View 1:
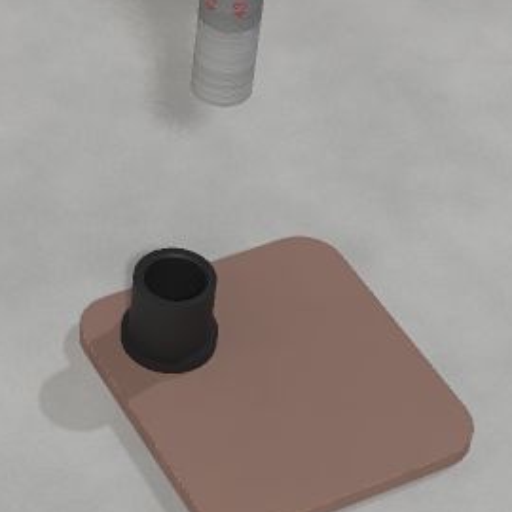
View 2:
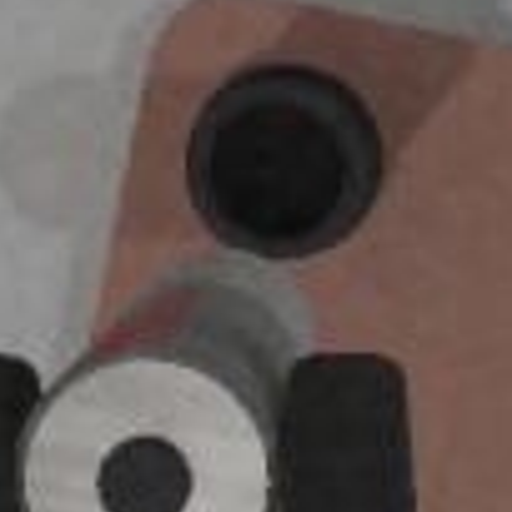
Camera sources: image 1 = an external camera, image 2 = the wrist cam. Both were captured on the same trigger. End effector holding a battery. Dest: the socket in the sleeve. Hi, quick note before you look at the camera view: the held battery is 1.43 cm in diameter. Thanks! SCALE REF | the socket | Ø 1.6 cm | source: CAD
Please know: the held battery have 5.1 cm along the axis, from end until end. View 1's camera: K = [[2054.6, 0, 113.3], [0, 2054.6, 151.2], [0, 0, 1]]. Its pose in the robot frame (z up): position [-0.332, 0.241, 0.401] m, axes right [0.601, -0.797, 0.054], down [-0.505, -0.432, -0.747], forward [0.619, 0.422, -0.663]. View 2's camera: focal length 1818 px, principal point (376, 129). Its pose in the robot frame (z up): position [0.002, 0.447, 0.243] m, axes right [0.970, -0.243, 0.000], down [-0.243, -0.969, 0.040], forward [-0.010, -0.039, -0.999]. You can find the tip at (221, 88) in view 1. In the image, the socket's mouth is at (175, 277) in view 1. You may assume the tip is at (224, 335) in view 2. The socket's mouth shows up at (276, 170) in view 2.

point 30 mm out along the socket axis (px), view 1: (184, 191)
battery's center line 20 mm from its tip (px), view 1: (229, 19)
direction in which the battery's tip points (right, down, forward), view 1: [-0.05, 0.75, 0.66]
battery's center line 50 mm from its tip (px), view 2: (146, 479)
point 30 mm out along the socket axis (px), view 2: (260, 189)
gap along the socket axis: 69.6 mm
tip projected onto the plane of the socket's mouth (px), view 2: (273, 246)
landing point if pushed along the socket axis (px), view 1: (196, 298)
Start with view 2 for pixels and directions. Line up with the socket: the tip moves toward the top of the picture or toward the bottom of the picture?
up
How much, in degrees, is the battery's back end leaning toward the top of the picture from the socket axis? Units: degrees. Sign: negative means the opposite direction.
0
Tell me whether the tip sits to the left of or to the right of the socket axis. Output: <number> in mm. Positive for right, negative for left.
-0.4
